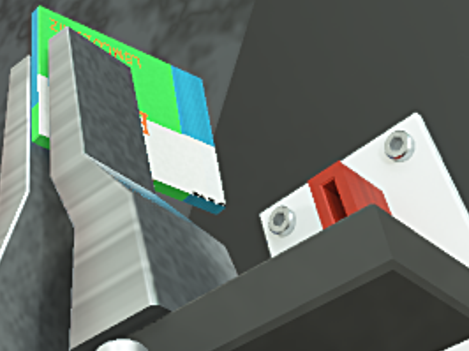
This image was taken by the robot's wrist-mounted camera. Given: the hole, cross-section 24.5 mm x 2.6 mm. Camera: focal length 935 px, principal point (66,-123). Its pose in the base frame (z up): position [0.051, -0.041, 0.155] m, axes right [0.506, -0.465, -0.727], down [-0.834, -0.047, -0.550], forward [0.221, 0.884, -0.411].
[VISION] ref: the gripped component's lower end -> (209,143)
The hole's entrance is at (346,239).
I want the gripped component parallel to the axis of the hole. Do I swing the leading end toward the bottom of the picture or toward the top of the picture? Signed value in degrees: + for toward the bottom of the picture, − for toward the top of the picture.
9
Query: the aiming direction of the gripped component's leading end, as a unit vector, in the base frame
[0.14, -0.10, -0.99]
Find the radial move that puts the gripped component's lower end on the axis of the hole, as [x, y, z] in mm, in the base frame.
[-0.7, 3.4, 0.0]
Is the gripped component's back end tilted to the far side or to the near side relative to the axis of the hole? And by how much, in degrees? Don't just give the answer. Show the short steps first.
If it were straight, the gripped component would be seen about 50° from end-on
It's seen about 55° from end-on
Its back end leans 55 - 50 = 5° to the far side, so its leading end points to the near side
So: 5° to the far side
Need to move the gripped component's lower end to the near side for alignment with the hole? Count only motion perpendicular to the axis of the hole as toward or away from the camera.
No
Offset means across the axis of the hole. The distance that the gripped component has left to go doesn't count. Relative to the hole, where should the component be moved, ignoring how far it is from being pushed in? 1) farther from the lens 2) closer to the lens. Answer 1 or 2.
1
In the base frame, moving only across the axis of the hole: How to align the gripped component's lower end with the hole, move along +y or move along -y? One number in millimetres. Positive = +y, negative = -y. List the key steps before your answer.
Move toward the bottom of the picture ≈ 0.9 mm, along [-1.00, 0.07, 0.00]
Move to the far side ≈ 3.3 mm, along [0.07, 1.00, 0.00]
y: 0.9 × 0.07 + 3.3 × 1.0 = 3.4 mm
So: 3.4
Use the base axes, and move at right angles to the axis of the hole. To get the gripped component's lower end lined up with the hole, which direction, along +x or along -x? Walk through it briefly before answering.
Move toward the bottom of the picture ≈ 0.9 mm, along [-1.00, 0.07, 0.00]
Move to the far side ≈ 3.3 mm, along [0.07, 1.00, 0.00]
x: 0.9 × -1.0 + 3.3 × 0.07 = -0.7 mm
So: -x
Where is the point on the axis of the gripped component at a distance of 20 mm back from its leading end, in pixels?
(103,98)
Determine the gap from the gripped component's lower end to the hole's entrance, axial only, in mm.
39.8
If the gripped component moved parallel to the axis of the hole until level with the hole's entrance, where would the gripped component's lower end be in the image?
(363,243)
